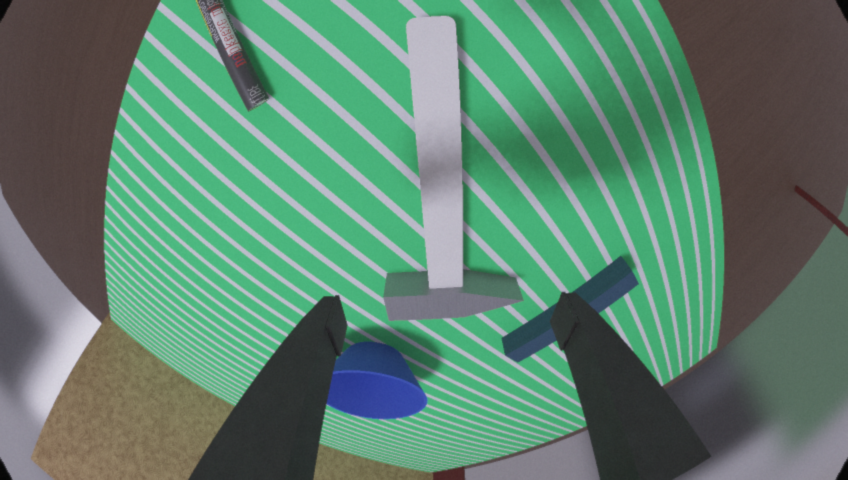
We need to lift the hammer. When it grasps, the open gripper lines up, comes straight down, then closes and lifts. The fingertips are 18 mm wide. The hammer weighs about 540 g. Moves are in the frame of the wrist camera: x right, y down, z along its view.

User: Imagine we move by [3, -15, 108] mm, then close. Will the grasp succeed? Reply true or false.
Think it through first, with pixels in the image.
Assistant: Open fingertips: [386, 256] and [499, 256]
Their height above the table: 8 mm
Way in: clear.
The fingers overlap it by 13 mm from their tips.
Width at the pads: 25 mm
Once gripped, the pads press on it head-on.
Weight: about 540 g
Center of mass: [441, 284], 23 mm horizontally from the middle of where it's gripped
The pads can hold that.
Answer: true
